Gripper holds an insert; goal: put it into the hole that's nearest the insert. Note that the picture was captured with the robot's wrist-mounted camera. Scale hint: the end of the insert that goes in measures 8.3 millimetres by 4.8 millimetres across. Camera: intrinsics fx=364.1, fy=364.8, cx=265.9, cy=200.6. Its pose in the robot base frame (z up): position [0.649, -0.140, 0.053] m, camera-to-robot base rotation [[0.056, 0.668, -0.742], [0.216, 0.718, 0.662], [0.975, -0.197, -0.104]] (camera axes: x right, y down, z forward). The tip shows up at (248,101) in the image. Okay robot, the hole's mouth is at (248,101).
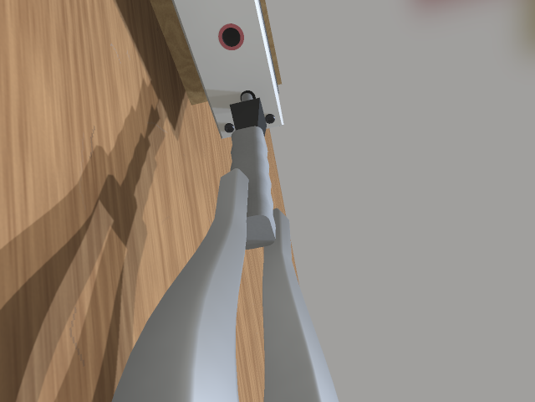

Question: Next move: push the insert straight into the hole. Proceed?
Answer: Yes. It's lined up and straight, so push it straight in.
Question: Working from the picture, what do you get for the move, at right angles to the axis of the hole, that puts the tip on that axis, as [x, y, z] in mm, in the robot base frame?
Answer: [0.0, 0.1, 0.4]
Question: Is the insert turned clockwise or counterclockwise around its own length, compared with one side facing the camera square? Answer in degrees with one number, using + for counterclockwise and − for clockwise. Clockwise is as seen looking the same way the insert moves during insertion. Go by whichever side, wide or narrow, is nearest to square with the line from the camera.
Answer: 12
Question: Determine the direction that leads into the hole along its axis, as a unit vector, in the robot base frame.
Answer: [-1.00, 0.00, 0.00]
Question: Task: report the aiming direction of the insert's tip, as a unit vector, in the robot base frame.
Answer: [-1.00, 0.00, 0.00]
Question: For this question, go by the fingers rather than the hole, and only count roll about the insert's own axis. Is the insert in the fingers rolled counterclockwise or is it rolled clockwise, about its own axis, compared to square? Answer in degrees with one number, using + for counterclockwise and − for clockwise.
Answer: -24
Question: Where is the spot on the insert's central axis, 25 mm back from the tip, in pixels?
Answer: (249,132)
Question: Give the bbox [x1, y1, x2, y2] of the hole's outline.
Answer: [240, 91, 256, 111]
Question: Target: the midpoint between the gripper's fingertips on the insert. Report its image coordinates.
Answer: (256,196)
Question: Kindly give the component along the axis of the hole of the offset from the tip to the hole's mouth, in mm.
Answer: 0.2 mm
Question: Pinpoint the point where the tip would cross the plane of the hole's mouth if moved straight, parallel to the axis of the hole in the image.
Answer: (248,101)
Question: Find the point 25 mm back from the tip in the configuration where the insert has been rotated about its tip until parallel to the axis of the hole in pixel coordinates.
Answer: (249,132)
